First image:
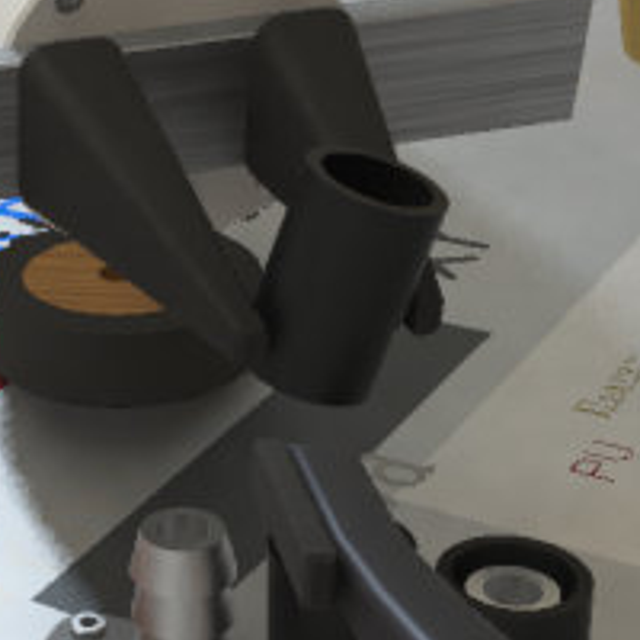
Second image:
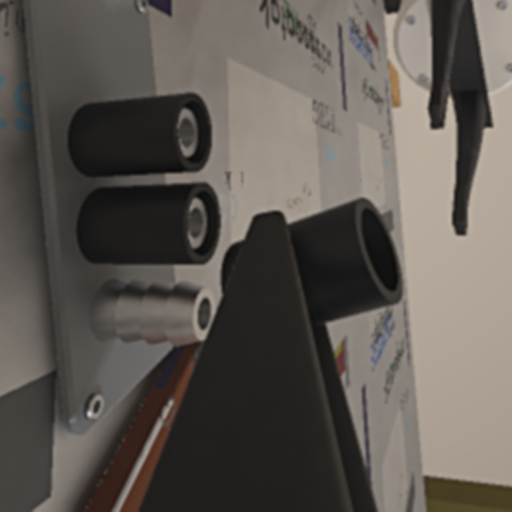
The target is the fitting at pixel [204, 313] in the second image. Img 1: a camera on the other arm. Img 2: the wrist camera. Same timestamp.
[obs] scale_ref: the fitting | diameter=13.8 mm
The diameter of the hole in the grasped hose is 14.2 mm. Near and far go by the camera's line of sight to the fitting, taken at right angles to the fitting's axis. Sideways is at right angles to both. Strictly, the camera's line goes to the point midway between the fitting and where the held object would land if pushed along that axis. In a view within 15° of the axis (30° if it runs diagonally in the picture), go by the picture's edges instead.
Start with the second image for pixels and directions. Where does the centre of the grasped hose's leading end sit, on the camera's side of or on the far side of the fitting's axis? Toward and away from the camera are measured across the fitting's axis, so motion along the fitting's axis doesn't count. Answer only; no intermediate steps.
Camera's side
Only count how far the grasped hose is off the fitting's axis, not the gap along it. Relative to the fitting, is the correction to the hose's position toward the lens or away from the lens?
Away from the lens
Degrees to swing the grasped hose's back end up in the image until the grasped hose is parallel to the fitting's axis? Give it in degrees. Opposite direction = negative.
-15
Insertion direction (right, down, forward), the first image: [0.07, 0.92, 0.38]
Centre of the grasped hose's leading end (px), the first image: [303, 369]
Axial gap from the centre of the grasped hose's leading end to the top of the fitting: 17.8 mm
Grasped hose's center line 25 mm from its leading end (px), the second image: [367, 252]
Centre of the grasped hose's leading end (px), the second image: [248, 289]
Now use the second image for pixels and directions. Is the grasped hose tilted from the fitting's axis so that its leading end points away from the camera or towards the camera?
Away
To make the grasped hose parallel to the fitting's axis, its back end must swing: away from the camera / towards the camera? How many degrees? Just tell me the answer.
Away, 11°
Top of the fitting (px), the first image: [182, 529]
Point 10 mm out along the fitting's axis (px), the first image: [181, 460]
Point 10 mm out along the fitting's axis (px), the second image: [245, 315]
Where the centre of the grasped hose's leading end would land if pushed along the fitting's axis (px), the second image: [166, 287]
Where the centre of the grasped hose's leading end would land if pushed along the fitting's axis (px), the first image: [302, 490]
